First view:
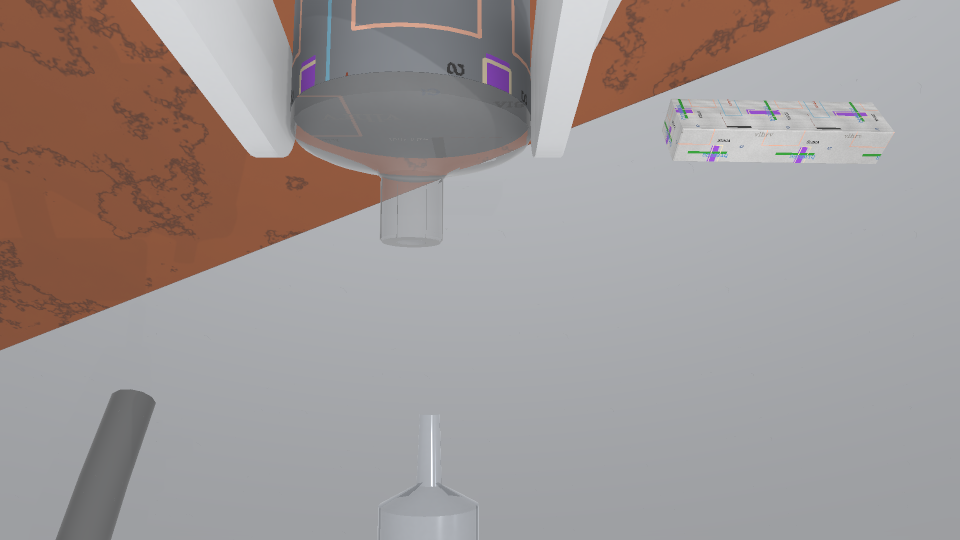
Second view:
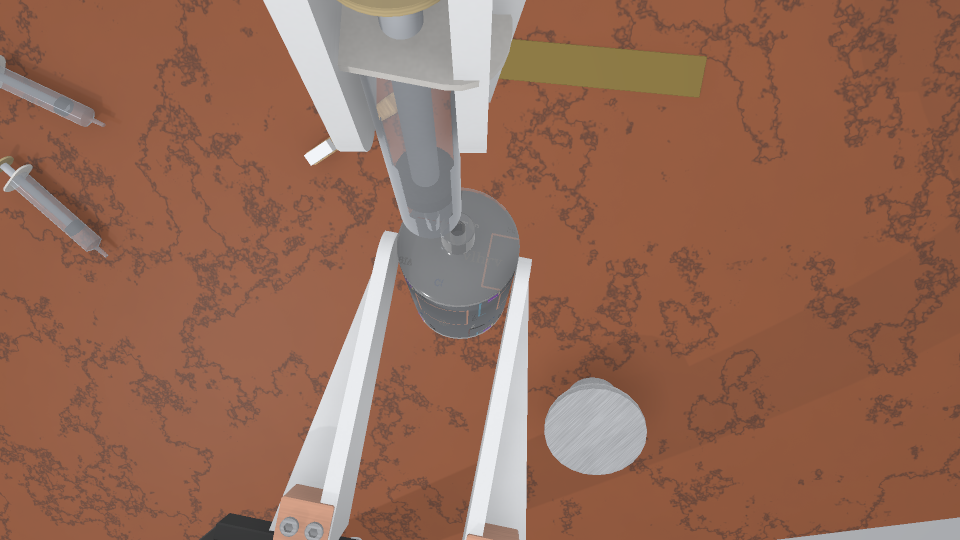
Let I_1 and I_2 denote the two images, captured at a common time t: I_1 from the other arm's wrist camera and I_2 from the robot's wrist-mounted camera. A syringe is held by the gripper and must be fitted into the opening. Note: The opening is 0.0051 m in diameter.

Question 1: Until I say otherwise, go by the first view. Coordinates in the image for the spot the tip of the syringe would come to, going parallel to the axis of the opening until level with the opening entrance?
[431, 231]
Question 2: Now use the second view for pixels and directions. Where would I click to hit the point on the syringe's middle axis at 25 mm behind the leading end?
[428, 192]
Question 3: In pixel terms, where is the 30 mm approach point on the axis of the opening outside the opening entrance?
[456, 194]
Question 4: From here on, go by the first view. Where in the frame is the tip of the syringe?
[429, 414]
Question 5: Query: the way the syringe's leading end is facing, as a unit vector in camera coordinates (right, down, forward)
[0.00, -0.99, 0.13]
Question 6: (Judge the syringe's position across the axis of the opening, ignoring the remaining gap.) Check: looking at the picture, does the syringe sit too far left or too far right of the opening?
Too far right
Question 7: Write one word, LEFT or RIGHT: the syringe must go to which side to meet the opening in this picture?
LEFT
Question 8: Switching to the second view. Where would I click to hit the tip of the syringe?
[433, 226]
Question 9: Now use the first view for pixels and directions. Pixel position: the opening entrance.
[411, 242]
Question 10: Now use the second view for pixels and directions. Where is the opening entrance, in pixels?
[457, 228]
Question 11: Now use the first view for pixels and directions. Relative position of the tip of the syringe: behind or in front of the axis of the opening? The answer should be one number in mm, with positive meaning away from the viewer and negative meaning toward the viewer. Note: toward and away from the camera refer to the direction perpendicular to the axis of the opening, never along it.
-10.0
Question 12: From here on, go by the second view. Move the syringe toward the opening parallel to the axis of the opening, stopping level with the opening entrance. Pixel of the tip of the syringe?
[438, 254]
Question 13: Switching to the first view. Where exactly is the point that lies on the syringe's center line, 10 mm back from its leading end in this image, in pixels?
[429, 481]
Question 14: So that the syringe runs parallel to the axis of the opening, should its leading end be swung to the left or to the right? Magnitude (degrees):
0 deg
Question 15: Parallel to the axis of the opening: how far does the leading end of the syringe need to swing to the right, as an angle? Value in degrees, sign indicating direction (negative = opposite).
0
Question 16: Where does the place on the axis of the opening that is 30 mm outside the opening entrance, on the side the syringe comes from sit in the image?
[408, 418]
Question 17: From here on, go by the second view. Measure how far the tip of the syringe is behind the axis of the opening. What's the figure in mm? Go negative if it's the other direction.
-8.0
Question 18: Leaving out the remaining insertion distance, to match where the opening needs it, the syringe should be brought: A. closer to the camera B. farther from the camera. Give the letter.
B
